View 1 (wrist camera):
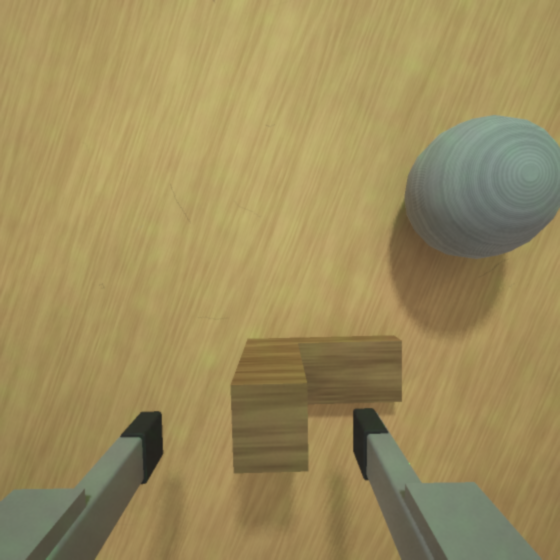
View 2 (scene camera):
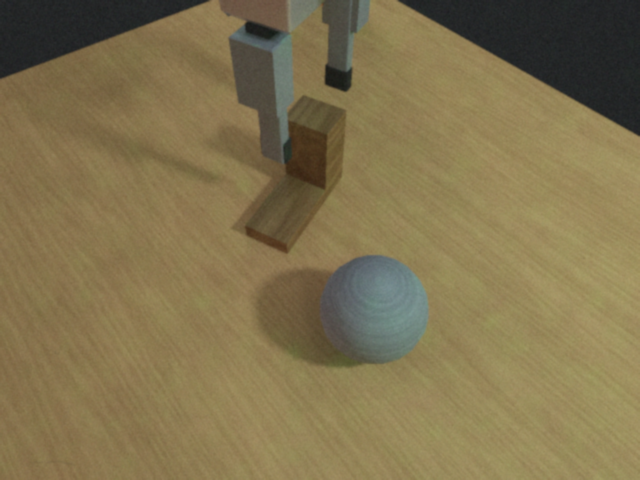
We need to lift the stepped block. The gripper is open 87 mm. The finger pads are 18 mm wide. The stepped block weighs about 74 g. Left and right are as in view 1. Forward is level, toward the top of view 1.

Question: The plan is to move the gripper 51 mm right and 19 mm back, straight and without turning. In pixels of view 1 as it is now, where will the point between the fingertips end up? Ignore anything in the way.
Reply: (367, 469)

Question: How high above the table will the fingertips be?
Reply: 62 mm

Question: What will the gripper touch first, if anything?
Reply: The stepped block

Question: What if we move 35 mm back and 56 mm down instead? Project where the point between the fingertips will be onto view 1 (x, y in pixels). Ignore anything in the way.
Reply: (263, 436)

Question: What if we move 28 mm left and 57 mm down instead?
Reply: (220, 382)

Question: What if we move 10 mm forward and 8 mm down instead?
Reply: (258, 403)

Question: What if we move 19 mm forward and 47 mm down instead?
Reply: (262, 358)
